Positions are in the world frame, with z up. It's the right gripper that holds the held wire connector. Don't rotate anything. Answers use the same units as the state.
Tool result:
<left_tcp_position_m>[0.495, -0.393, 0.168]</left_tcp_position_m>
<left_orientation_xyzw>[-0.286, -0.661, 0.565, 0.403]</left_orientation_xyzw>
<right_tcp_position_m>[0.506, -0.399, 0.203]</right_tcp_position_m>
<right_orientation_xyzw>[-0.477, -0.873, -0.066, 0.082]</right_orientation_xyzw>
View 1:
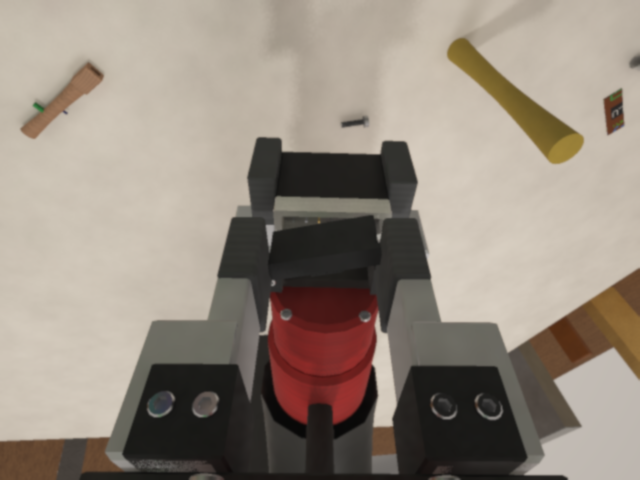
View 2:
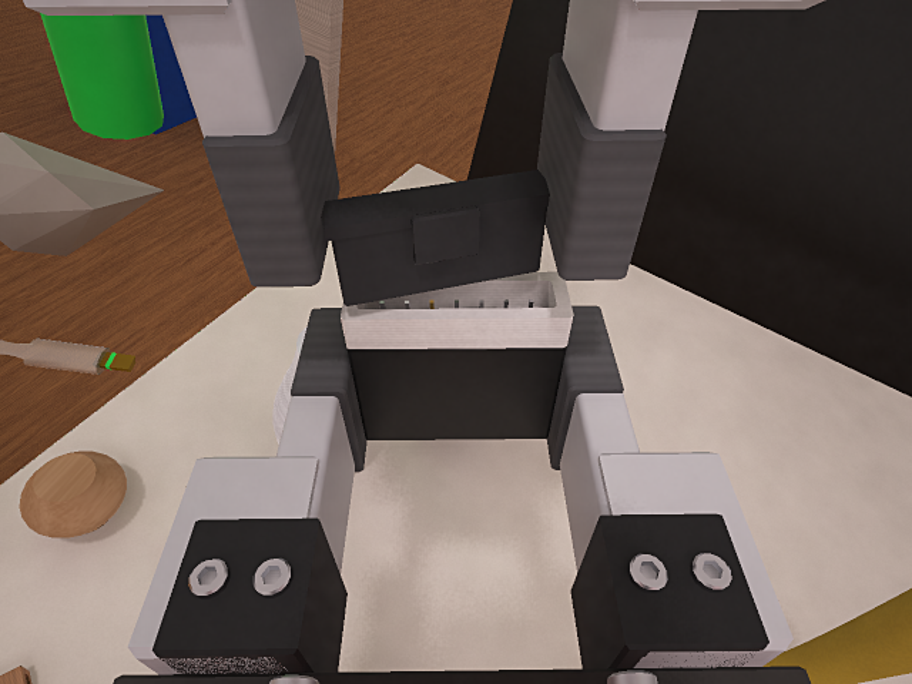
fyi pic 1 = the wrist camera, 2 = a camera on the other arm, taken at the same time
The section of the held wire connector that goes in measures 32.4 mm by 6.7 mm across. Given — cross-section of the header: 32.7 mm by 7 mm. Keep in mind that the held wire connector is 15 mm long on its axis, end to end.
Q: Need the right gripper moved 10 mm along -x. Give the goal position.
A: [0.496, -0.399, 0.203]
